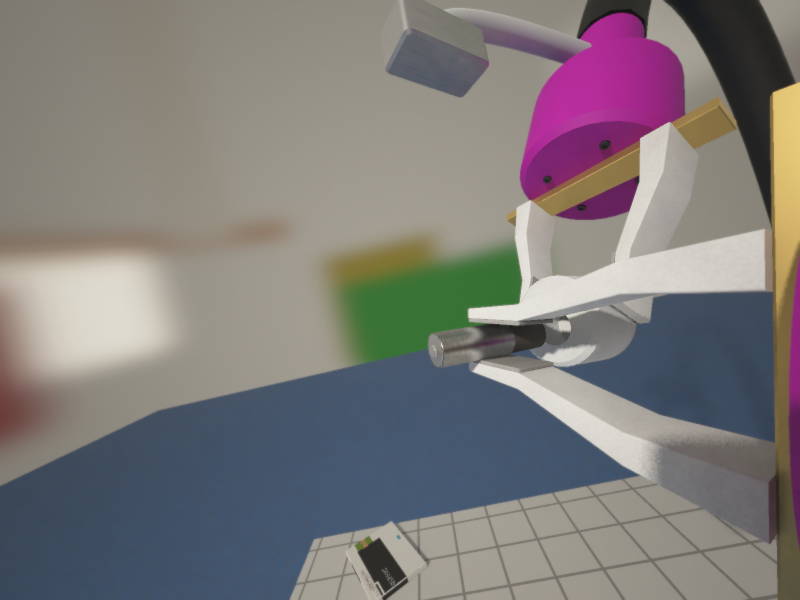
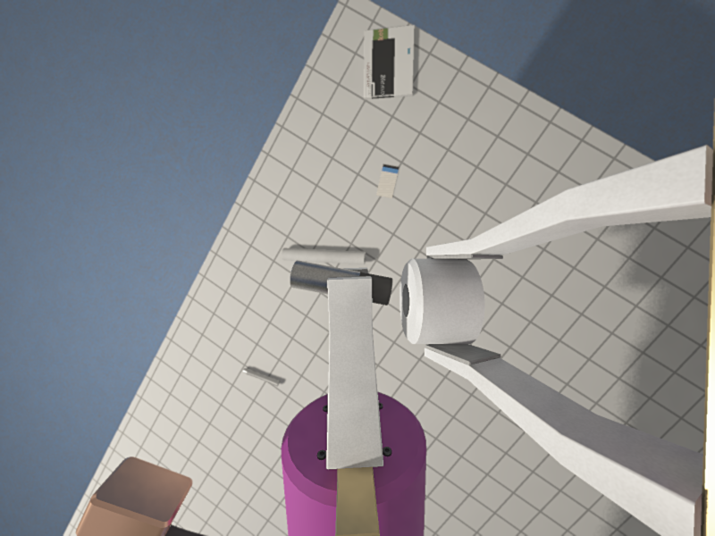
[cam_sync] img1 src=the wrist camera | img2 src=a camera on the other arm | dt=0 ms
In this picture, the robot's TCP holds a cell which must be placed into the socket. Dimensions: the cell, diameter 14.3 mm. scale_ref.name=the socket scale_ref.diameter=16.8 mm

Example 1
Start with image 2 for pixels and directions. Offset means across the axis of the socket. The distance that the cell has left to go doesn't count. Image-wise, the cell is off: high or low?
High
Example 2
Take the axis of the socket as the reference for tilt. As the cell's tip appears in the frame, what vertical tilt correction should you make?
Tip tilted up
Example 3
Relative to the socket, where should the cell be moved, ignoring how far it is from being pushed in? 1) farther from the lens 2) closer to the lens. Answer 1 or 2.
2
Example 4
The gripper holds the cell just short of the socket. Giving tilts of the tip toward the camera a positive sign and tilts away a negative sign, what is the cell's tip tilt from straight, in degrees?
+3.2°
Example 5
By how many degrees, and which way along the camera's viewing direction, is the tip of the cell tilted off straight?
3.2° toward the camera
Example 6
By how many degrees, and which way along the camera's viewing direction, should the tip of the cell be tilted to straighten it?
3.2° away from the camera
